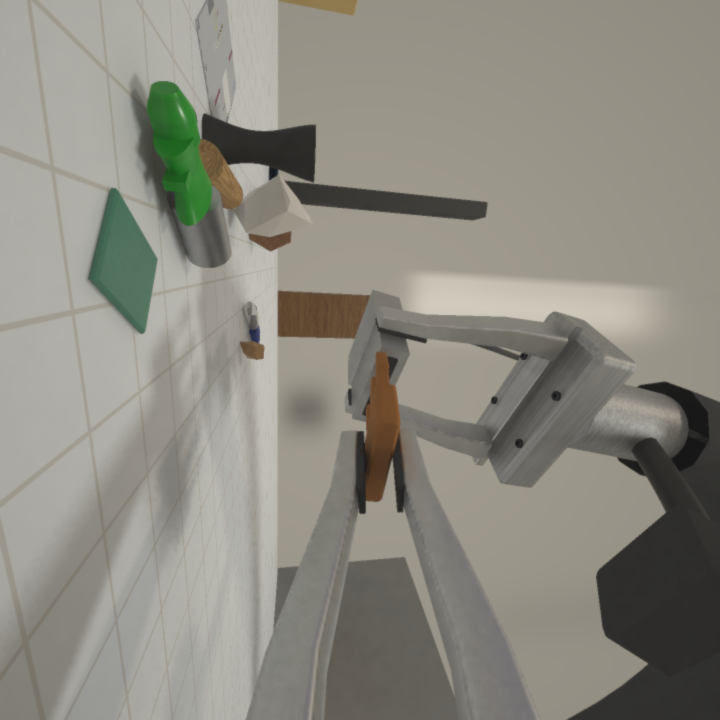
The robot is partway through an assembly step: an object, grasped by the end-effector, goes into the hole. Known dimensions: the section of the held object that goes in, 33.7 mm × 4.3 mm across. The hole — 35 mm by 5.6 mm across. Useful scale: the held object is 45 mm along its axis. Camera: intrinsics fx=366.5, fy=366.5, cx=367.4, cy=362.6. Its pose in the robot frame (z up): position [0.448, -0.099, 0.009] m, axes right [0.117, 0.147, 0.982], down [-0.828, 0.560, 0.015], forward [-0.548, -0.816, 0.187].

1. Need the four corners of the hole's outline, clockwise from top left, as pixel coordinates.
(386, 355), (399, 358), (372, 417), (361, 415)
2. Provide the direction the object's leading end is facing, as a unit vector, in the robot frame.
[-0.02, -0.99, 0.14]
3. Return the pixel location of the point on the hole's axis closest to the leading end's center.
(380, 398)
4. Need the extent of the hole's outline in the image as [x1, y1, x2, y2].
[361, 355, 399, 417]
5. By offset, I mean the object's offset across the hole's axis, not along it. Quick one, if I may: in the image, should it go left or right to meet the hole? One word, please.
right
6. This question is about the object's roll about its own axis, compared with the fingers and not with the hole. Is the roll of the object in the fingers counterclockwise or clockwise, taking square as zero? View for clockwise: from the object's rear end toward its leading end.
Clockwise
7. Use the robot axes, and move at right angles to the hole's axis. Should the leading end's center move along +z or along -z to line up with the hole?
+z
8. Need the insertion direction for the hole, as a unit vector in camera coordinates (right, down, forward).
[-0.04, -0.56, 0.83]
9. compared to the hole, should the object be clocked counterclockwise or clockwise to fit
clockwise
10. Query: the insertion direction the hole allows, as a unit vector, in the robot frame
[0.00, -0.99, 0.11]
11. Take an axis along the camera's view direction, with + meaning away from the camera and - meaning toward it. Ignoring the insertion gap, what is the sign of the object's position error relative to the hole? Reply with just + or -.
-
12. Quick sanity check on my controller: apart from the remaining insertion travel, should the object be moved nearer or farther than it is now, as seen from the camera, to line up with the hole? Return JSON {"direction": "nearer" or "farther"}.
{"direction": "farther"}
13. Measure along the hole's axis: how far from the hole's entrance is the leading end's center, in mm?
7 mm
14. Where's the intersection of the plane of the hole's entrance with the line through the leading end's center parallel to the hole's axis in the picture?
(374, 372)
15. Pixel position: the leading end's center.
(375, 382)
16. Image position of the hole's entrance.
(379, 388)
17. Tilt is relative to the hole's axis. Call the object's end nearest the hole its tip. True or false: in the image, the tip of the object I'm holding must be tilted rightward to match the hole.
False
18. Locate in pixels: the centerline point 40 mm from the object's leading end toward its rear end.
(379, 453)
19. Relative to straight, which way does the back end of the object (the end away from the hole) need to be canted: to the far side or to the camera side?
Far side
